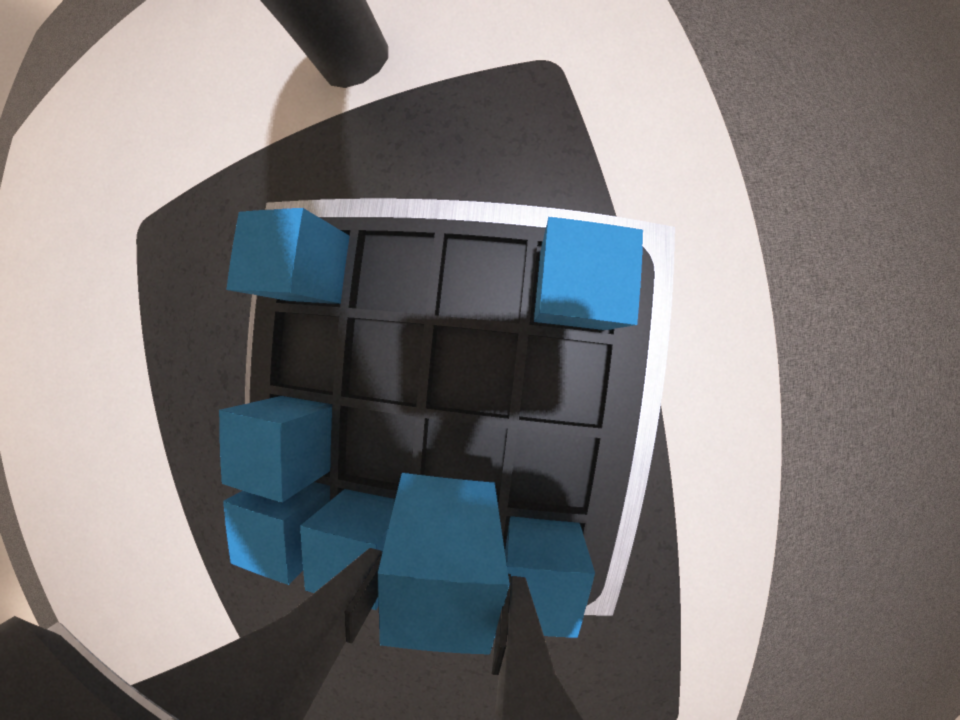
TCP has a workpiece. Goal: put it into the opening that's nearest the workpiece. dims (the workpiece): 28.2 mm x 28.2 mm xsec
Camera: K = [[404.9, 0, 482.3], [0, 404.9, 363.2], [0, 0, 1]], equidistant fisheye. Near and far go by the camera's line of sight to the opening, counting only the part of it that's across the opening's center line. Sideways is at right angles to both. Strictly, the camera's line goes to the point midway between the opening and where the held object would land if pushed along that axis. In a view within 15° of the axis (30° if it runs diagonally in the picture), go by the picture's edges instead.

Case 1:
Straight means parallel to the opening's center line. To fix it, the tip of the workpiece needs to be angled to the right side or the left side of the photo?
It needs to be angled to the right side.
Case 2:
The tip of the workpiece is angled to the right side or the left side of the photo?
It is angled to the left side.
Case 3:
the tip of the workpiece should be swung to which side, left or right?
right
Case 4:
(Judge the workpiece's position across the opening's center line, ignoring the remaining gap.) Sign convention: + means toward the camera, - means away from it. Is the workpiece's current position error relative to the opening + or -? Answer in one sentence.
The error is -.
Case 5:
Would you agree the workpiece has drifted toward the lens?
No
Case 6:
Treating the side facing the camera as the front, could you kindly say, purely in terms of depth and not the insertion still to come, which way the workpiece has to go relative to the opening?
Toward the front
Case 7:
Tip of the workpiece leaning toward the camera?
Yes
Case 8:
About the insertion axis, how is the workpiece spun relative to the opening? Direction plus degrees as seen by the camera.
CW 2°
